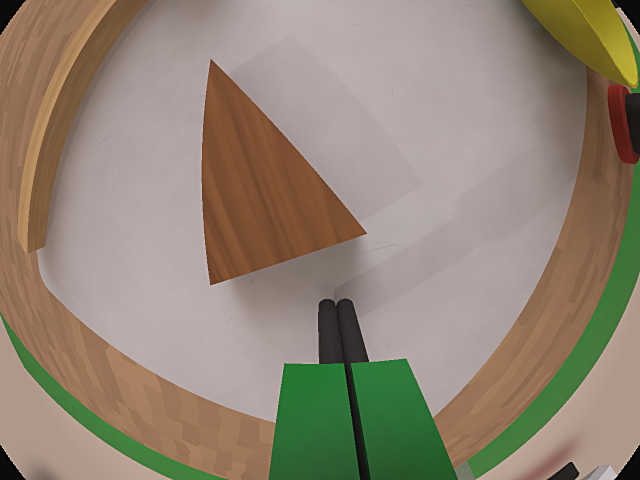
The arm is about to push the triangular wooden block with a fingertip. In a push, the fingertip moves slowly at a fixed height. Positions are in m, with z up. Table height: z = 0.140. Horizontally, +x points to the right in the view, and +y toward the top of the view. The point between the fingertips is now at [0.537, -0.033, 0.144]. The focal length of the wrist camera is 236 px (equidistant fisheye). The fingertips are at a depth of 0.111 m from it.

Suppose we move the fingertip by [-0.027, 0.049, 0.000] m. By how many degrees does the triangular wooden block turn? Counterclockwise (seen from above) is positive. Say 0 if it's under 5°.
0

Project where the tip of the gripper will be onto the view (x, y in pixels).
[273, 213]

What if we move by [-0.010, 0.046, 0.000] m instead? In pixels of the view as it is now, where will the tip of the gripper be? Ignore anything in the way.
[313, 221]

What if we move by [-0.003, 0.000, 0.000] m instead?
[329, 315]

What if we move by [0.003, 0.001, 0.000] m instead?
[341, 312]

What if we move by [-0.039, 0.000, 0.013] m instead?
[251, 328]
